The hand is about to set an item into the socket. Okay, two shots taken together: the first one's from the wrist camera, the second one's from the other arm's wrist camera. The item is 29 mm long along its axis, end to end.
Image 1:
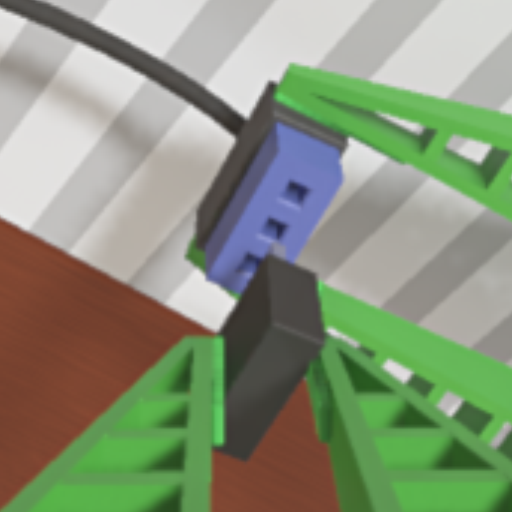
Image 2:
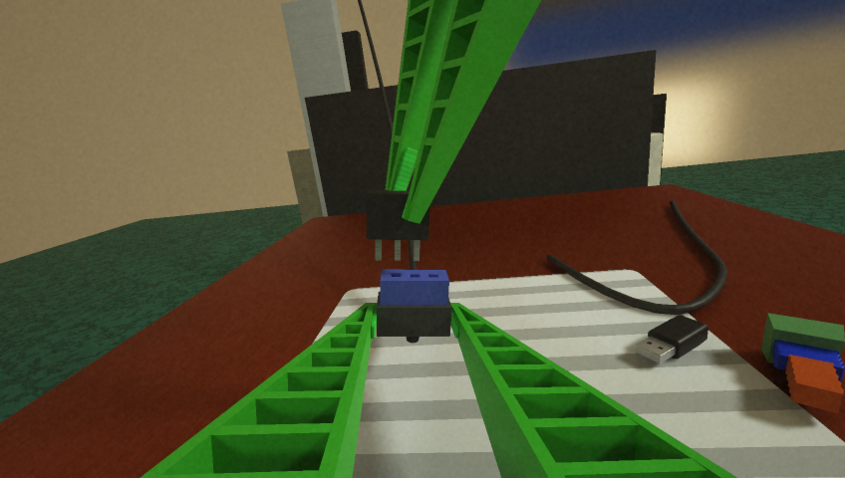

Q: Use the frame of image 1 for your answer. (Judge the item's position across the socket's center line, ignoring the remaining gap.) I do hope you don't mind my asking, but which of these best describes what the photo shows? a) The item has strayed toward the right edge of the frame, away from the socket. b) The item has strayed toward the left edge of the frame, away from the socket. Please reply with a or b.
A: b
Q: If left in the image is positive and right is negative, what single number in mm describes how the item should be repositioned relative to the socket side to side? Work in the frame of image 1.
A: -4 mm
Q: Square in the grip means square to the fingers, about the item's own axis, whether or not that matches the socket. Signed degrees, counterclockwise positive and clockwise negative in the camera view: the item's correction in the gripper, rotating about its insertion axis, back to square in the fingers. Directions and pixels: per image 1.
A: 26.0°
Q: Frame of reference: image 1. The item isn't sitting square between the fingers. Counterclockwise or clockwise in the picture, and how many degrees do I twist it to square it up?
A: Counterclockwise, 26.0°
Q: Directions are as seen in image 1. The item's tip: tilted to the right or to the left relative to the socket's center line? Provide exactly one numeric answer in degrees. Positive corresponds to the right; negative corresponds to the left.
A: 0.0
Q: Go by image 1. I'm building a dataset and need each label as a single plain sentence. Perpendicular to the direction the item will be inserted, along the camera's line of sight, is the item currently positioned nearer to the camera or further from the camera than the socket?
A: It is positioned further from the camera.
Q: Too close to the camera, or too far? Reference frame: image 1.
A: Too far.
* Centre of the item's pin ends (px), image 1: (253, 284)
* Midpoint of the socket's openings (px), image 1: (273, 231)
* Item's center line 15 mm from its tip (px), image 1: (256, 338)
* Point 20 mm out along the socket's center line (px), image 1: (278, 298)
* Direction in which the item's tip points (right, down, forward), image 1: [-0.06, -0.46, 0.89]
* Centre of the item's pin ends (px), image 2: (397, 259)
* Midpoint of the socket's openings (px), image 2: (414, 275)
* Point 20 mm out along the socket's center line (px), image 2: (415, 230)
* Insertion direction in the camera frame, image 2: [-0.03, 0.96, 0.28]
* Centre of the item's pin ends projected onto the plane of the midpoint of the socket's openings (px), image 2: (397, 274)
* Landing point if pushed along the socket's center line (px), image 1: (252, 262)
